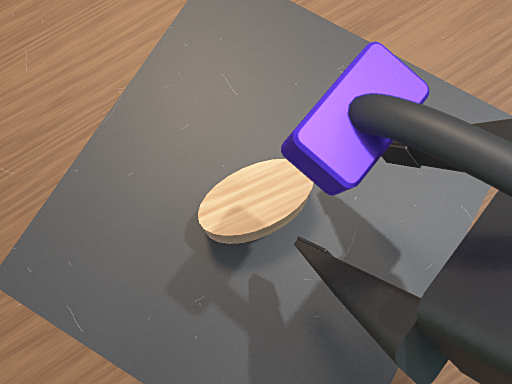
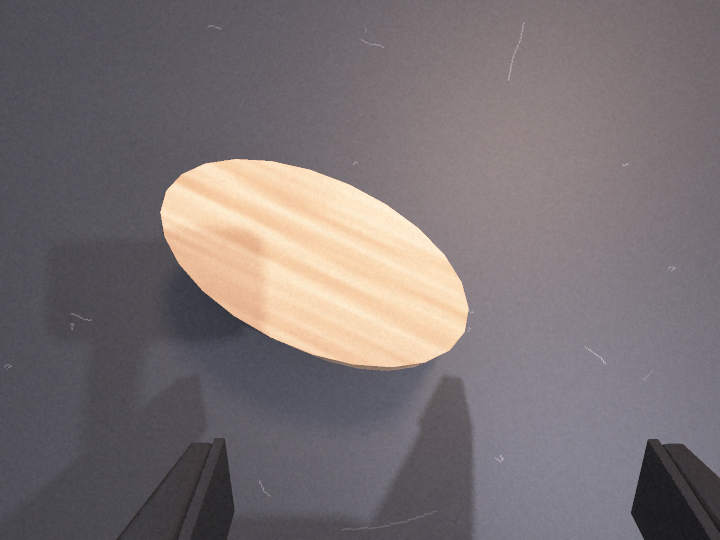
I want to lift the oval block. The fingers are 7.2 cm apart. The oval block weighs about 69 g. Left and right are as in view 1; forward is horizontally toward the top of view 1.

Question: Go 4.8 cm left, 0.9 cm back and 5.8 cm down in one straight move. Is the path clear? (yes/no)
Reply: no
